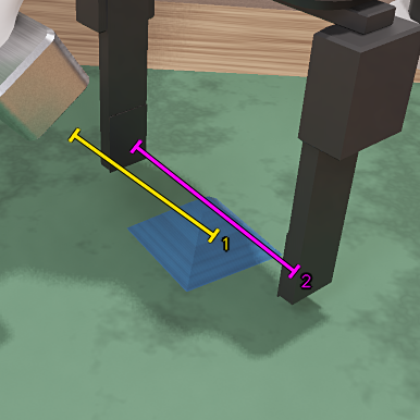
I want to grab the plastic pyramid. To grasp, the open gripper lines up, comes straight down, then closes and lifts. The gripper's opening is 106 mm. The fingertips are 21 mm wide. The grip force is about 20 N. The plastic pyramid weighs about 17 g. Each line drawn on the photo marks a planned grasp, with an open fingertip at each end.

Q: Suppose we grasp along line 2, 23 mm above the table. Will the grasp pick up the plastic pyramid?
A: No
